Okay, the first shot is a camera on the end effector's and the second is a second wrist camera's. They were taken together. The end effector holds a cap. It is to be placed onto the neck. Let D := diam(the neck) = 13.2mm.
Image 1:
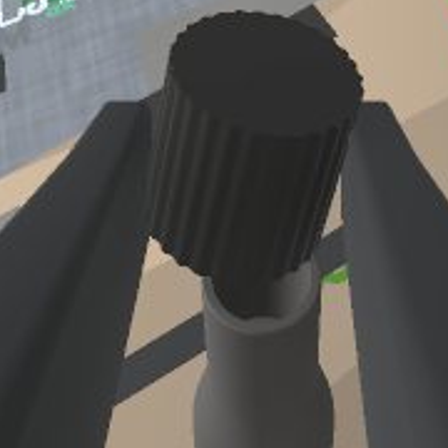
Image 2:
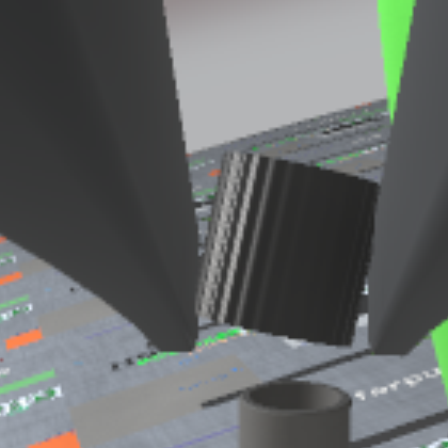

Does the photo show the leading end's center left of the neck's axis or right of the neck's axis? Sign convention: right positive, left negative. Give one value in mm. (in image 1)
-2.8
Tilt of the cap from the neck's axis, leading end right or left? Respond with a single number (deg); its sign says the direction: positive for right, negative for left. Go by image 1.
-11.6
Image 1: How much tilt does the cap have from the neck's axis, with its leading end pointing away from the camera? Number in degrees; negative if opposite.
-10.1
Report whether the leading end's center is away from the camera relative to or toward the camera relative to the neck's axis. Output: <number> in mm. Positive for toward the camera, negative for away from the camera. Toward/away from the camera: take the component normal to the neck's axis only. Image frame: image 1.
-3.4
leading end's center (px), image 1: (233,211)
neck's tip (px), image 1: (261,276)
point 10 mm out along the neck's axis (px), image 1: (260,222)
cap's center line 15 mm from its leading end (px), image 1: (259,102)
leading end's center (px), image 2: (271,329)
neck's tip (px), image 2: (295,396)
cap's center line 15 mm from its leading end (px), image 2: (297,204)
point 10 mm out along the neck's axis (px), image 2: (296,313)
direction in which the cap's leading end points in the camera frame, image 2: [-0.21, 0.96, 0.18]
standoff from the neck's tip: 7.2 mm
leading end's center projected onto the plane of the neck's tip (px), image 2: (270,387)
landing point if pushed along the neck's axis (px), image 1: (234,249)
